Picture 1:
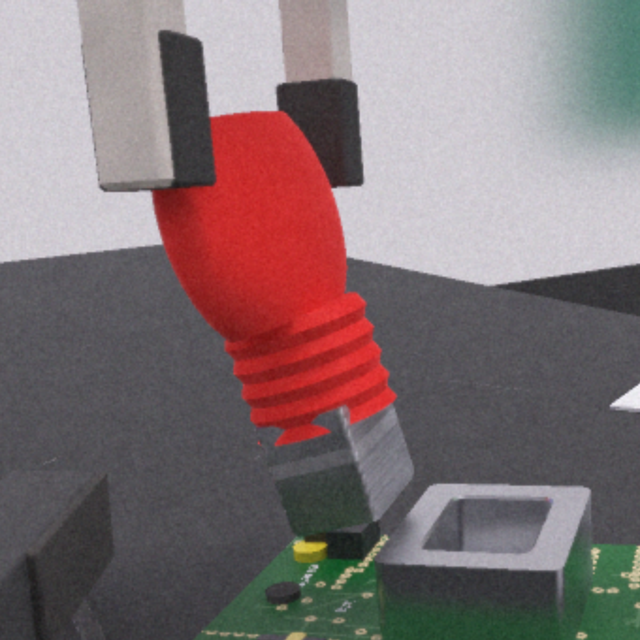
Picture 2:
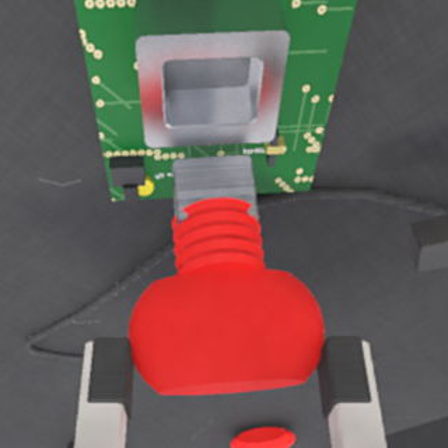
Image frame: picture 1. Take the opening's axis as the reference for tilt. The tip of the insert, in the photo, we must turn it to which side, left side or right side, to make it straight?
left
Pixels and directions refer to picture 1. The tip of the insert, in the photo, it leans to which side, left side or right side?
right
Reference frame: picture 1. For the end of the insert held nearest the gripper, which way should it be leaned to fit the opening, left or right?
right
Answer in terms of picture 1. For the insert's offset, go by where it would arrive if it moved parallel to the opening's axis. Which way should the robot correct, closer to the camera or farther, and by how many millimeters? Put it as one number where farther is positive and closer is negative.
-6.2 mm
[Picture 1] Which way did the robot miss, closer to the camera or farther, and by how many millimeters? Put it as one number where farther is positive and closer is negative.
+6.2 mm
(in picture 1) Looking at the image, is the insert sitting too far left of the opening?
Yes
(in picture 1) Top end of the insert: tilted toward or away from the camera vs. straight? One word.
away
